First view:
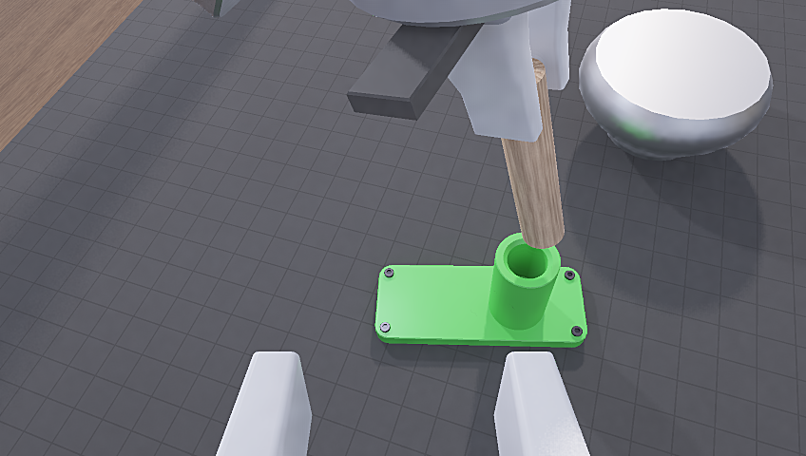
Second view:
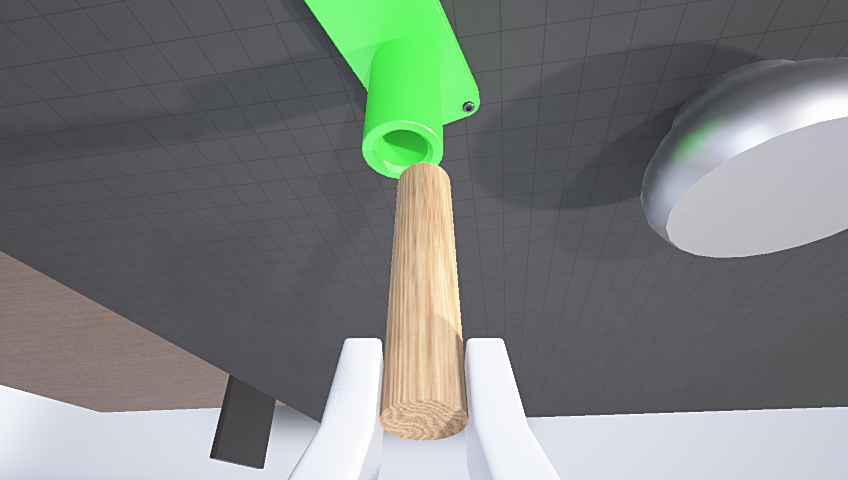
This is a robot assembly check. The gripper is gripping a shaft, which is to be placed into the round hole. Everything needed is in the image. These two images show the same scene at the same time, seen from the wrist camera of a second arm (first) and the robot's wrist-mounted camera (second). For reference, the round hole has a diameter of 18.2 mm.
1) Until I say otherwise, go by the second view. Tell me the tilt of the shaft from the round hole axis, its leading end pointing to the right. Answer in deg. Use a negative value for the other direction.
1
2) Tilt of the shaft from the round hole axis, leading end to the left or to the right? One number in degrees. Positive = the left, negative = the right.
-1
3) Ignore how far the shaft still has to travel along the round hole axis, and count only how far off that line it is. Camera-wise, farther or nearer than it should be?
Farther
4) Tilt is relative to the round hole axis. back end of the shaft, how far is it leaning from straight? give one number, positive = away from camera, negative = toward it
-15°
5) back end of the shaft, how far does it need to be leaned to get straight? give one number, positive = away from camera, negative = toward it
+15°
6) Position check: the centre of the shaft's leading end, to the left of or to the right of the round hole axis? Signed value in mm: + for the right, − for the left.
7.6
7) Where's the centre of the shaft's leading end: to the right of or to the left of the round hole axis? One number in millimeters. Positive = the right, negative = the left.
7.6
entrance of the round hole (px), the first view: (527, 259)
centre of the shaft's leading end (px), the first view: (542, 232)
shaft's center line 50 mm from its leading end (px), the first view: (528, 148)
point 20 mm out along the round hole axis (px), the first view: (533, 235)
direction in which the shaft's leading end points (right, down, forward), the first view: [0.29, 0.62, 0.73]
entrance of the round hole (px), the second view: (402, 152)
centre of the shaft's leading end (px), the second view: (424, 184)
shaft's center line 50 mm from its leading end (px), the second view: (424, 296)
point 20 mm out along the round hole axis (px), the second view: (401, 196)
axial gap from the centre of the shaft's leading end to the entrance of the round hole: 13.2 mm
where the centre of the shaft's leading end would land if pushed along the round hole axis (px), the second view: (423, 156)
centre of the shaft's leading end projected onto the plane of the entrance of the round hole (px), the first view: (538, 247)
